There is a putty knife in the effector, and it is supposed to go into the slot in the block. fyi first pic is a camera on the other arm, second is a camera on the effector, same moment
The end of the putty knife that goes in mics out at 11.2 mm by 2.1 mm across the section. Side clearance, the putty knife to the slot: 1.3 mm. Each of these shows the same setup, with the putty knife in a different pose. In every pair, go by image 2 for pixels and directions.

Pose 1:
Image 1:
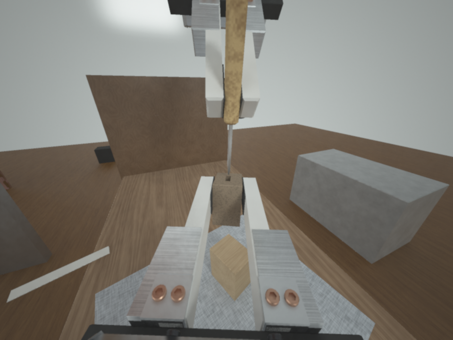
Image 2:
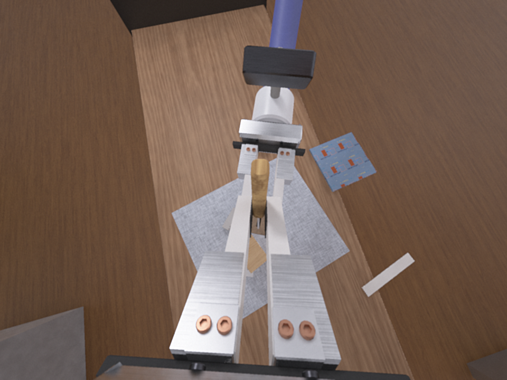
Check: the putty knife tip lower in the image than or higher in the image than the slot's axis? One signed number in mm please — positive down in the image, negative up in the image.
5
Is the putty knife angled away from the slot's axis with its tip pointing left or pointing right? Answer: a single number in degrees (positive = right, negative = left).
-2
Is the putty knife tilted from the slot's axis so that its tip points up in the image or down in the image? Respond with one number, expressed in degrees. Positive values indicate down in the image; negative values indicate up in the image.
20
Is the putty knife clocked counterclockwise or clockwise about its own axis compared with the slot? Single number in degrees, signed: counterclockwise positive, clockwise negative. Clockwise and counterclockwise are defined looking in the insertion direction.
9

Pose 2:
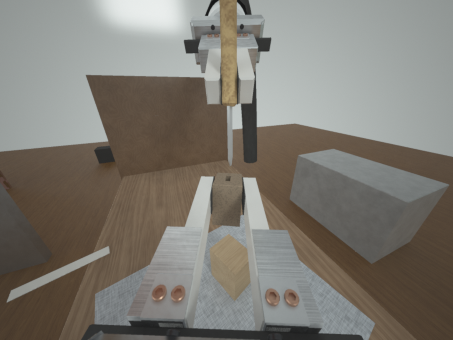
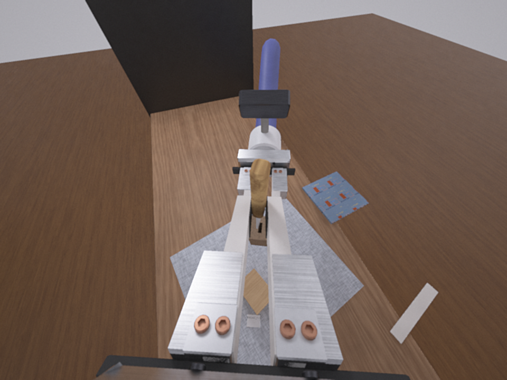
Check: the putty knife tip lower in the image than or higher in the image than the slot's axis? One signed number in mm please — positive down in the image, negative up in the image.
1
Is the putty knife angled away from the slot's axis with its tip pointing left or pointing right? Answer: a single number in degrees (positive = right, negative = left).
-3
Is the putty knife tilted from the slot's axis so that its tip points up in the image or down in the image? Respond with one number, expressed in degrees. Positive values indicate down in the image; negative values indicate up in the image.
0

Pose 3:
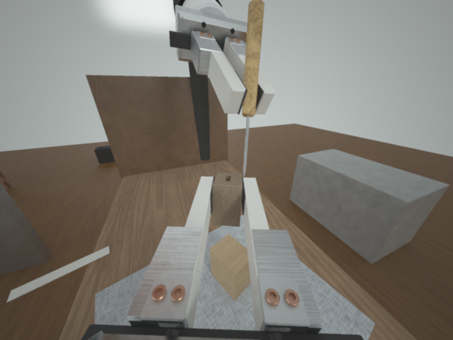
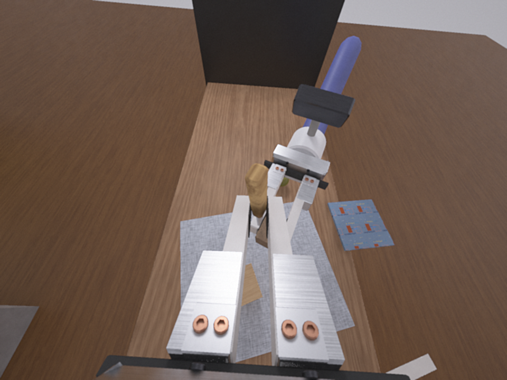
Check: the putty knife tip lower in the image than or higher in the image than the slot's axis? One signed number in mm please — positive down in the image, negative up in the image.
-8
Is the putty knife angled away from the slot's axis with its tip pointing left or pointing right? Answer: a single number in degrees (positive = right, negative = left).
1
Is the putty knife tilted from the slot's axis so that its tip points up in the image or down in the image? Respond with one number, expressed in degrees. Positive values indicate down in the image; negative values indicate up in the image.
-2
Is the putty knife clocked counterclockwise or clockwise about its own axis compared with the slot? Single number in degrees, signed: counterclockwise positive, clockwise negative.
0
